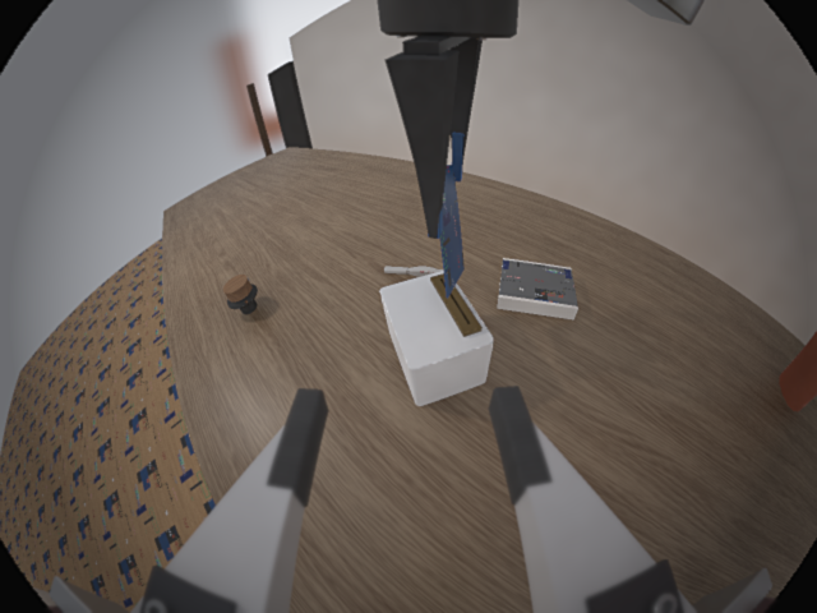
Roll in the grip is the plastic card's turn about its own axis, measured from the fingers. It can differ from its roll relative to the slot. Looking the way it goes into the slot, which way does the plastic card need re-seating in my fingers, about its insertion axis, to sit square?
Clockwise
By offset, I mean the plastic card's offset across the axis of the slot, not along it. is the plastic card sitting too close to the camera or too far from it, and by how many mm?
too far from the camera, 3.8 mm
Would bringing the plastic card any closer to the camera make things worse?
No
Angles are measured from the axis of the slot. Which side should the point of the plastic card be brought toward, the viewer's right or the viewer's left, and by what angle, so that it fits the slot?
The viewer's left, 5°
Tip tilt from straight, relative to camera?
17° toward the camera.
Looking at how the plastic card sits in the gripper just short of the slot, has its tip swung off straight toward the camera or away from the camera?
Its tip has swung 17° toward the camera.
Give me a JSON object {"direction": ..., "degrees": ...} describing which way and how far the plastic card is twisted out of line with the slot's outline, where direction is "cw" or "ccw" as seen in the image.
{"direction": "cw", "degrees": 37}
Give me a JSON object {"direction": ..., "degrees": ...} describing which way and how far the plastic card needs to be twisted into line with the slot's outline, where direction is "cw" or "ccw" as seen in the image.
{"direction": "ccw", "degrees": 37}
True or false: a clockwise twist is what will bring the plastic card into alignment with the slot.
False
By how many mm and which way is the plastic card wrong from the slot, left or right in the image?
1.8 mm right
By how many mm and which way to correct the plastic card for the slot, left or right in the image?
1.8 mm left
